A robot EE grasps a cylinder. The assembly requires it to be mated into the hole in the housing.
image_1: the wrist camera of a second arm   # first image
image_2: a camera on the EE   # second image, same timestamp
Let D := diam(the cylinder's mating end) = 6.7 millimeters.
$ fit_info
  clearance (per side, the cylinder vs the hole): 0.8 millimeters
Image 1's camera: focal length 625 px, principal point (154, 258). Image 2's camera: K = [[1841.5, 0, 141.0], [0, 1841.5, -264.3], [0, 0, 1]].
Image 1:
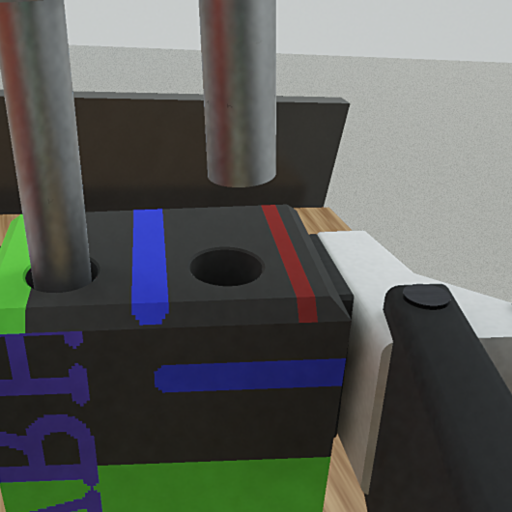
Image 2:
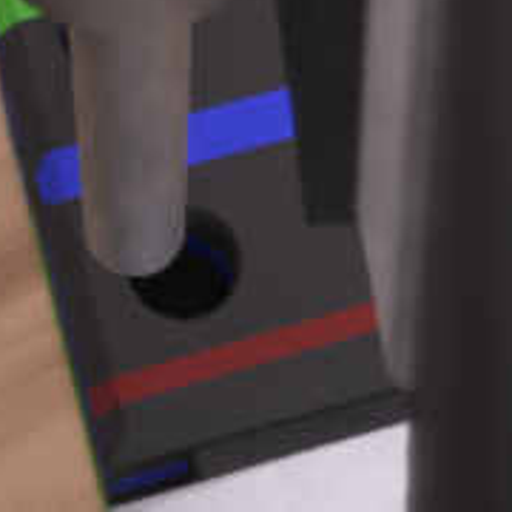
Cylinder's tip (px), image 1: (241, 173)
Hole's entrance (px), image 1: (226, 265)
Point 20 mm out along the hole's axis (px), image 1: (230, 92)
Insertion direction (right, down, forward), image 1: [0.03, 0.87, 0.50]
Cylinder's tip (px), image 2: (134, 227)
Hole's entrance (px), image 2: (182, 261)
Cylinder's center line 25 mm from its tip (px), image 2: (130, 56)
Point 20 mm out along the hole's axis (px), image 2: (187, 163)
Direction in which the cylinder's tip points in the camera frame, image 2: [0.01, 0.60, 0.80]
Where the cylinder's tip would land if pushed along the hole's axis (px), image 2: (135, 285)
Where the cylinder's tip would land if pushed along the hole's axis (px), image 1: (237, 282)
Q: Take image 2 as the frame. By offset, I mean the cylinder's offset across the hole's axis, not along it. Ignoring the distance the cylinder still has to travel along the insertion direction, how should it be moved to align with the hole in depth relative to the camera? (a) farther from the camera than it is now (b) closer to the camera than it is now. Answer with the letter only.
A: a
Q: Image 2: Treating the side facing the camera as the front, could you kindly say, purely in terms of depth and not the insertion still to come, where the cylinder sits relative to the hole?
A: In front of it
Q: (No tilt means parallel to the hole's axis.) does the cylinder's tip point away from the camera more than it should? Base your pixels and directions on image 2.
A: no
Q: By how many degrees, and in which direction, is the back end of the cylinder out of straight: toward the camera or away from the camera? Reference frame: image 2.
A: 3°, away from the camera
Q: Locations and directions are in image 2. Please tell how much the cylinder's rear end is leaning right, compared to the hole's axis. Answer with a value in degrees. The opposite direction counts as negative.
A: 0
